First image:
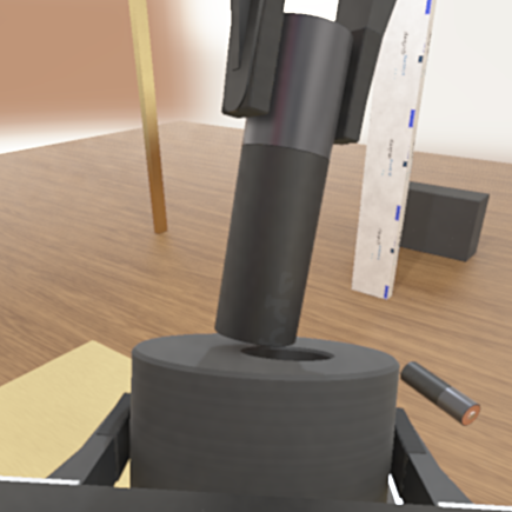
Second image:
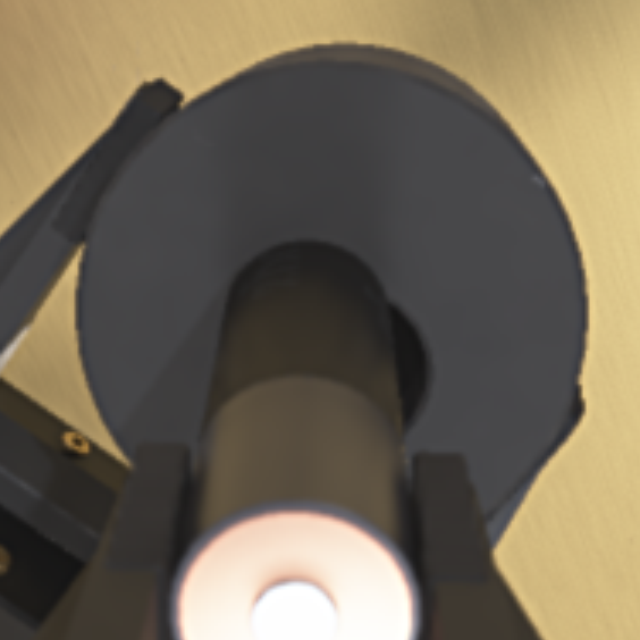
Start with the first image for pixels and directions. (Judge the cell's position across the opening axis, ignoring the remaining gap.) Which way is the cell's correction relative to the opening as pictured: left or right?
Right
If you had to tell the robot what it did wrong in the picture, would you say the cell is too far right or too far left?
I'd say it's too far left.
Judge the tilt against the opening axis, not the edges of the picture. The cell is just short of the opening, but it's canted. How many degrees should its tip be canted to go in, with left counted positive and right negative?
-7°
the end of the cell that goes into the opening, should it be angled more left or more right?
right
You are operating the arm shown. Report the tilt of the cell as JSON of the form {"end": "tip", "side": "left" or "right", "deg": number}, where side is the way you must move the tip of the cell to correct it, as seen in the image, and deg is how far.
{"end": "tip", "side": "right", "deg": 7}
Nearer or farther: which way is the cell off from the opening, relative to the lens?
Farther
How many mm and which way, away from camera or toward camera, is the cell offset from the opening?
3.7 mm away from the camera.
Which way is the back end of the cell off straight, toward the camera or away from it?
Toward the camera, by 5°.
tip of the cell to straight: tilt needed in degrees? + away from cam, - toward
-5°
